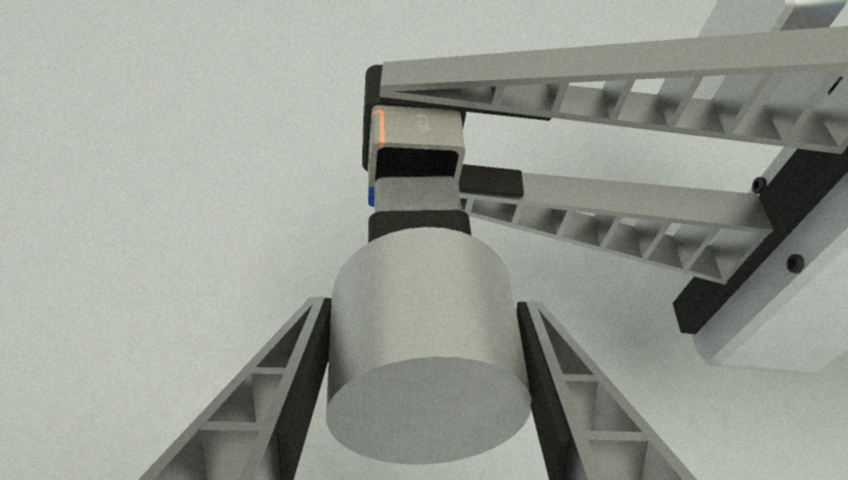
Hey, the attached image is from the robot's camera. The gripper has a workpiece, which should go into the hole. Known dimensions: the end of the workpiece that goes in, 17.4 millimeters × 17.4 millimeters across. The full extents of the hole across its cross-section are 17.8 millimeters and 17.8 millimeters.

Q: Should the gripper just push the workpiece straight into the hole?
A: No. Turn the workpiece 5° clockwise, as seen from its rear end. Then push it straight in.
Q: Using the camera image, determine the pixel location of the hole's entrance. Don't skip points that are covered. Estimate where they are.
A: [414, 178]
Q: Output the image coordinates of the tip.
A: [415, 204]
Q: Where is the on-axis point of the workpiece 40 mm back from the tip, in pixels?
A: [425, 372]
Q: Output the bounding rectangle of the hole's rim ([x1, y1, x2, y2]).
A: [372, 146, 460, 206]
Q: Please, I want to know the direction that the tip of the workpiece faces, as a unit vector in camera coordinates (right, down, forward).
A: [-0.04, -0.78, 0.62]
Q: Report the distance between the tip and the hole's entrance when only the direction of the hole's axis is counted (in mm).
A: 7.9 mm
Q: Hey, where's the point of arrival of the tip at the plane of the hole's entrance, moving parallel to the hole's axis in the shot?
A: [413, 178]
